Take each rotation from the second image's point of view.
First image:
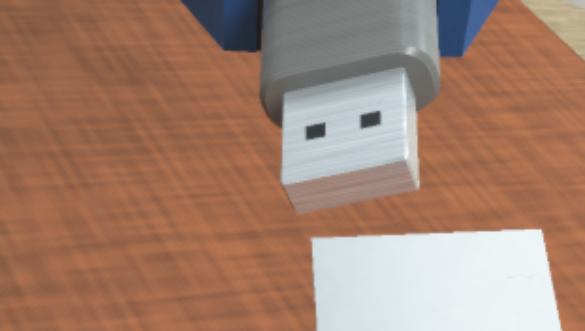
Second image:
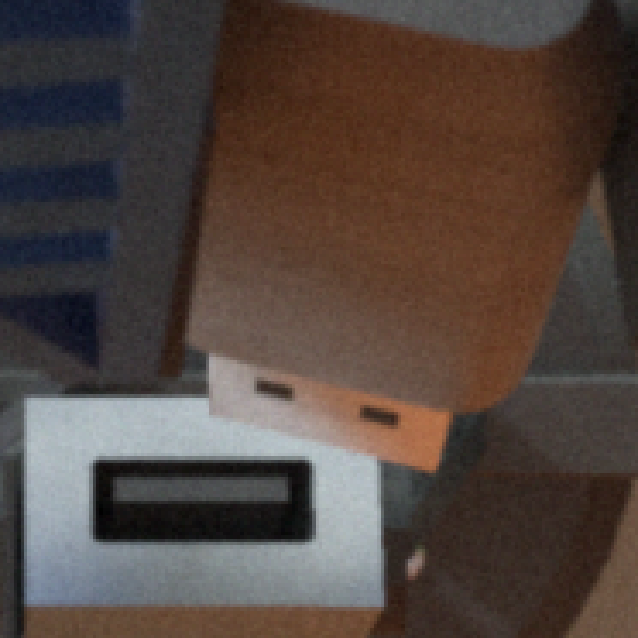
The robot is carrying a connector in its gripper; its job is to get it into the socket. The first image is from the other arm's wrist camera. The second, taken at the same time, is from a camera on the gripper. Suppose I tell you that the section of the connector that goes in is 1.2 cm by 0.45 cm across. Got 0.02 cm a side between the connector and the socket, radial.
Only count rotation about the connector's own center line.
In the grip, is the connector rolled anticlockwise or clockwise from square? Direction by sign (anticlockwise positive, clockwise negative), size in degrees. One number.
-21
